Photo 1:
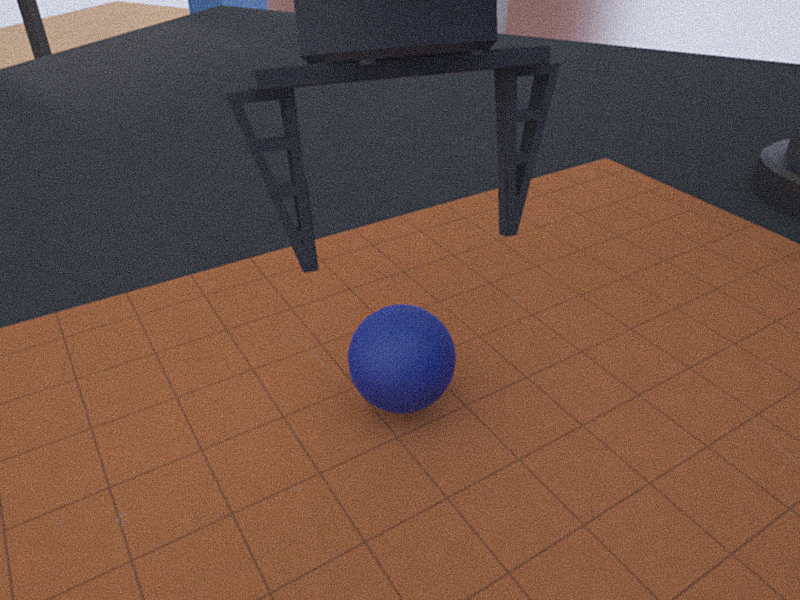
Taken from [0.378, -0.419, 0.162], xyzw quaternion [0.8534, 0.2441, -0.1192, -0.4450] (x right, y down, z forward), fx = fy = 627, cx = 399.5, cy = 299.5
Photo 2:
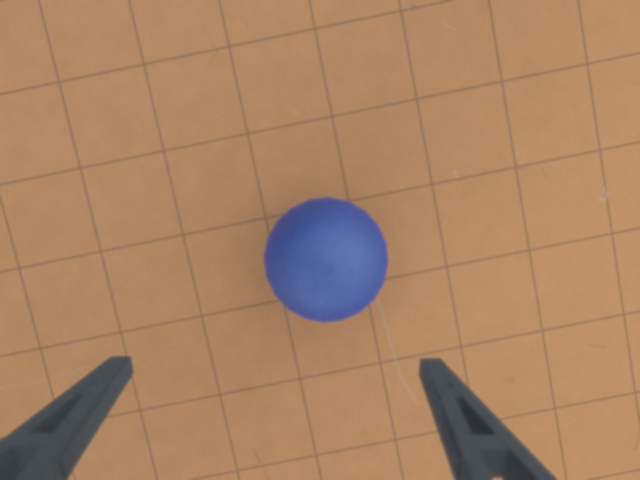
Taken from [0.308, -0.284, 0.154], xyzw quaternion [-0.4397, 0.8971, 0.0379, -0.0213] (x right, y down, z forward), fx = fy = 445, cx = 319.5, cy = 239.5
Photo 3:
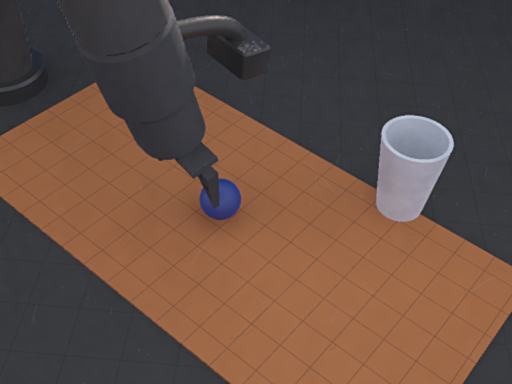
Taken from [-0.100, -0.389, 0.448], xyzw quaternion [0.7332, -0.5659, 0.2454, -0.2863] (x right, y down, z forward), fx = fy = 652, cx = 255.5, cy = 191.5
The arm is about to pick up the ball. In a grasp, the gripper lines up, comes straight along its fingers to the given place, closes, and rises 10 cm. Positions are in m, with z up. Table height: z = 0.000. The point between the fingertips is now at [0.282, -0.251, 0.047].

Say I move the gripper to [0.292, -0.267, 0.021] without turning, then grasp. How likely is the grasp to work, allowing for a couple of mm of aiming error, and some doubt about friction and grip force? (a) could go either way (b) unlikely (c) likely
c

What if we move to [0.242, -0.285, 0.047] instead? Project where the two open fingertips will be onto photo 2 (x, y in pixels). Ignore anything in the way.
[342, 406] and [625, 407]

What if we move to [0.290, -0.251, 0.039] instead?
[127, 332] and [396, 334]

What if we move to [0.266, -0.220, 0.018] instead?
[128, 428] and [352, 429]

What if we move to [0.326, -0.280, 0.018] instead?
[155, 159] and [390, 161]

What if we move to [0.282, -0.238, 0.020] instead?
[137, 357] and [366, 358]
